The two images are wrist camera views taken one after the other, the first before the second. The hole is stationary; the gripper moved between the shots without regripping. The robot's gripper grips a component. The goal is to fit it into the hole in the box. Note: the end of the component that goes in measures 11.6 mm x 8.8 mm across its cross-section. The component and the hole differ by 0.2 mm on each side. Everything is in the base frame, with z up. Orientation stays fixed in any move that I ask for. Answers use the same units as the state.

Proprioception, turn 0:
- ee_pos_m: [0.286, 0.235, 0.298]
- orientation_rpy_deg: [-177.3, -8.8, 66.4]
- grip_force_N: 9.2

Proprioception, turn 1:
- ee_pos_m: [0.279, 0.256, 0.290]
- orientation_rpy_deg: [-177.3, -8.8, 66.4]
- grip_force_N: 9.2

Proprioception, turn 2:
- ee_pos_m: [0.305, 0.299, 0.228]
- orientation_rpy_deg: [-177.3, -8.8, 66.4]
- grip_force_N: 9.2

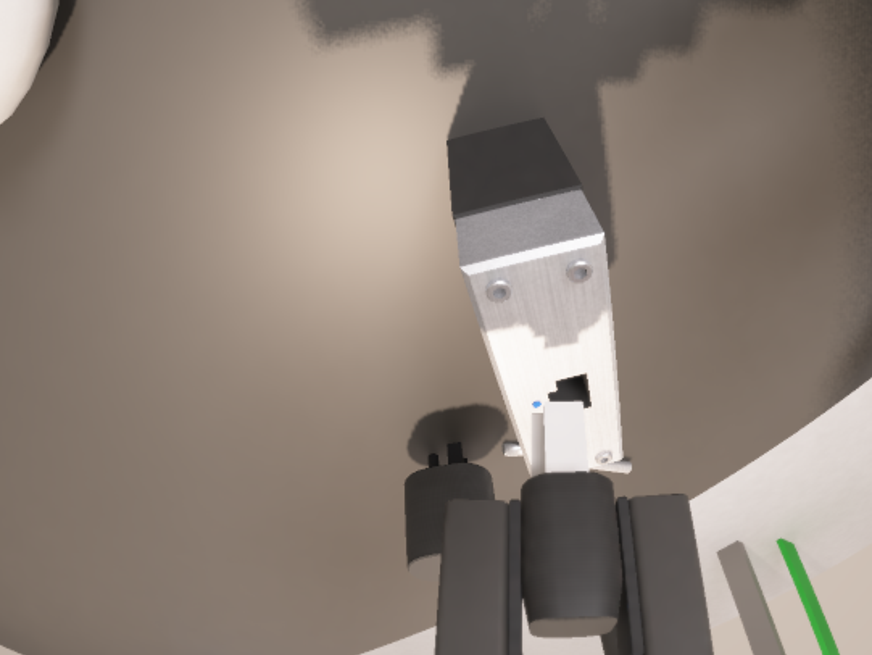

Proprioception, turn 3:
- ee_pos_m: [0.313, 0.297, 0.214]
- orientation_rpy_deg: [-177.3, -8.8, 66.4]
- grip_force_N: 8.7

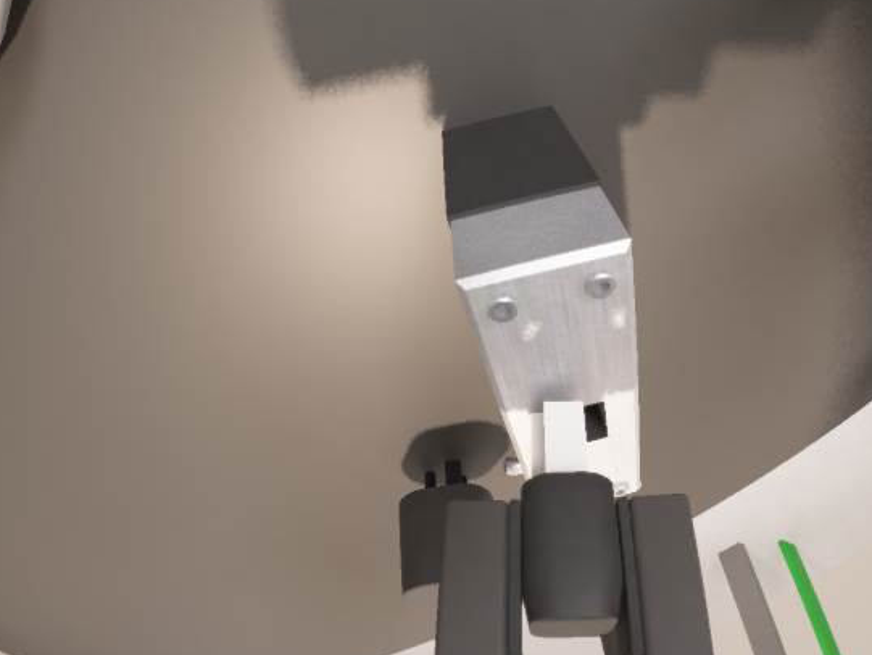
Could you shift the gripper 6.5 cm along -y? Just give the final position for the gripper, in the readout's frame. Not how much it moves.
[0.313, 0.232, 0.214]

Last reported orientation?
[-177.3, -8.8, 66.4]

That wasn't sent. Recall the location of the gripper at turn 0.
[0.286, 0.235, 0.298]

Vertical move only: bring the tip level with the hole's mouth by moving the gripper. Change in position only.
[0.000, 0.000, -0.002]
